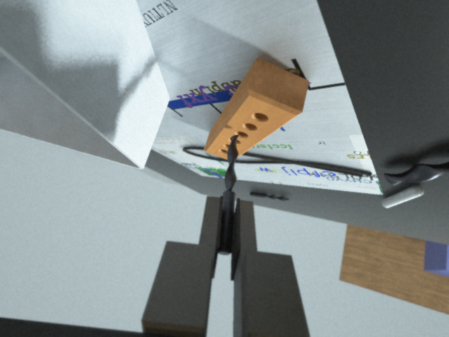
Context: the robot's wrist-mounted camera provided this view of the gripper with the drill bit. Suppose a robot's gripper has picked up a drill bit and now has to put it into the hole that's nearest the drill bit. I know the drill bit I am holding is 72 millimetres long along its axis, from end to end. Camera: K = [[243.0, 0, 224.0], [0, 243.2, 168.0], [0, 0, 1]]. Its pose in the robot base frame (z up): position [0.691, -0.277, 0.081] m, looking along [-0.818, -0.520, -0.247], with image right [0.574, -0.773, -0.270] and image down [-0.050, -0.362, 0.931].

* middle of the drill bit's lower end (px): (234, 137)
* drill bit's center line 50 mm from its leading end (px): (227, 210)
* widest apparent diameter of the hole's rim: 12 px
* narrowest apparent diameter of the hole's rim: 5 px
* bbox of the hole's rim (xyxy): [235, 132, 247, 137]
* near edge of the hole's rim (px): (242, 132)
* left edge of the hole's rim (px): (236, 133)
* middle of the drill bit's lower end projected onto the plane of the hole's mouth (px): (235, 131)
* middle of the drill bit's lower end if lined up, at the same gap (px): (240, 140)
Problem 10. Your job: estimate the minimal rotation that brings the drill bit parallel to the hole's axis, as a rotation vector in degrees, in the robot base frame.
[3, -21, 0]
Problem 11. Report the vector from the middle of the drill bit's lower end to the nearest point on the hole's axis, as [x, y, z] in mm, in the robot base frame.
[0.2, -4.7, 0.0]
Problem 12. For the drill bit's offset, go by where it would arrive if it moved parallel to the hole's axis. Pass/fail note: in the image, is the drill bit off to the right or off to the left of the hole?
Off to the left
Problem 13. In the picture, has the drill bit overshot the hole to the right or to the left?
It has overshot to the left.
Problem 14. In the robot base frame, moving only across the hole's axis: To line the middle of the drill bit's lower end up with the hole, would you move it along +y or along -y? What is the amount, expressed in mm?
-y, 4.7 mm
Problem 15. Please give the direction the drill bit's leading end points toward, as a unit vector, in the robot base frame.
[-0.35, -0.05, -0.93]
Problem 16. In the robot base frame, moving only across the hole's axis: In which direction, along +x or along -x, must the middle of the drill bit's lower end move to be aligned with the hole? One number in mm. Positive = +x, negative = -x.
0.2
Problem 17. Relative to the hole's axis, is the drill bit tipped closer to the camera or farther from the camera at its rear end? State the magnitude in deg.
closer, 19°
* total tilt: 21°
